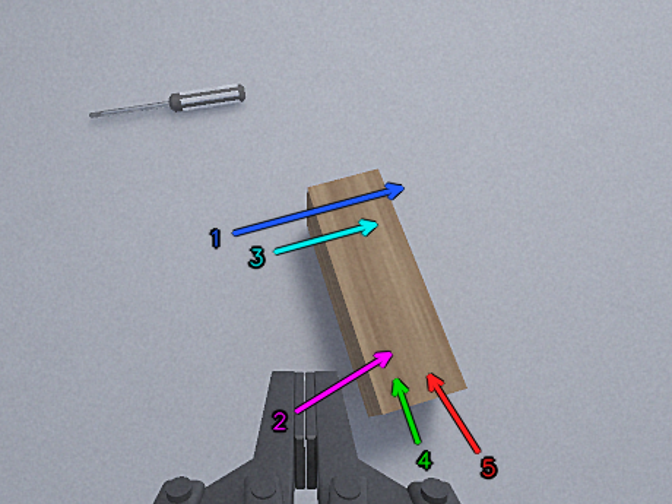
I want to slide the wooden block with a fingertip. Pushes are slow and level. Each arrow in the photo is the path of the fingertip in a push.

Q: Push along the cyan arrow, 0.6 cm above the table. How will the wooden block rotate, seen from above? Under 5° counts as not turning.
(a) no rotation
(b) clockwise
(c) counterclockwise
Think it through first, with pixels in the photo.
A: The push goes from [276, 251] to [374, 224].
In the photo, it goes mostly right.
The center of mass is at [373, 292]. Projected to the push's height, it's at [368, 302].
The push's line passes above the center of mass.
Pushing right, above the center of mass, turns it clockwise.
Answer: b
